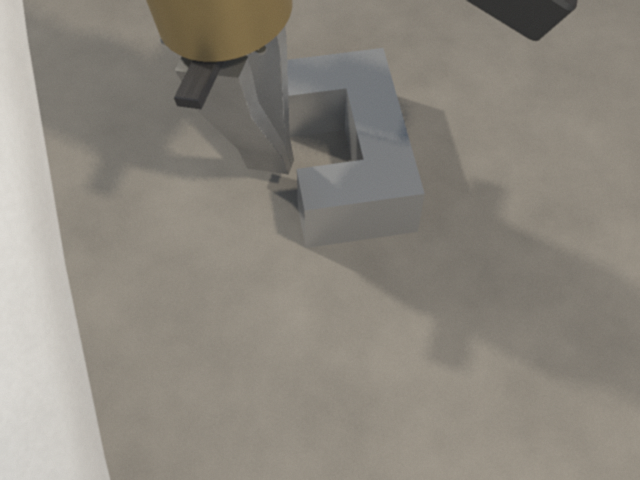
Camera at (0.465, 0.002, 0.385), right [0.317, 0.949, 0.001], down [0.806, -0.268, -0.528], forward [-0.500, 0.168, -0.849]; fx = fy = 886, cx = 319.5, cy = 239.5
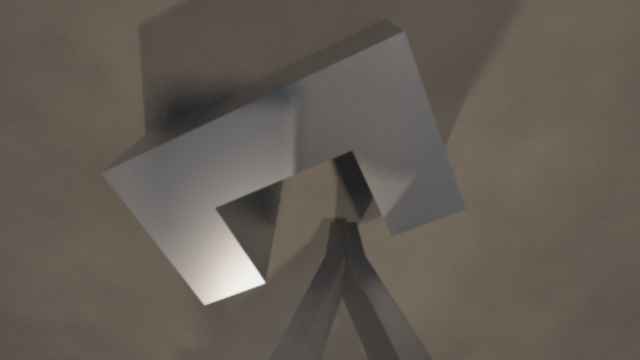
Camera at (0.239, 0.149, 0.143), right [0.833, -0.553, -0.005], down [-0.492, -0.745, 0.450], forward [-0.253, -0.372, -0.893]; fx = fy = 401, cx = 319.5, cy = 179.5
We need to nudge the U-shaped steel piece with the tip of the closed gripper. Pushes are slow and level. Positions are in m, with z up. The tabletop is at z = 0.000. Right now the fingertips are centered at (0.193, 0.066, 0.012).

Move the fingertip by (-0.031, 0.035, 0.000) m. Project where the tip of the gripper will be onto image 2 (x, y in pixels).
(226, 217)

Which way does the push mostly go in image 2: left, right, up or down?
left

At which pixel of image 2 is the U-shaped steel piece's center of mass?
(284, 156)

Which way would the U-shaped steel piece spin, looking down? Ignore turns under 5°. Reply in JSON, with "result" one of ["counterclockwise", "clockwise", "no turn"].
{"result": "clockwise"}
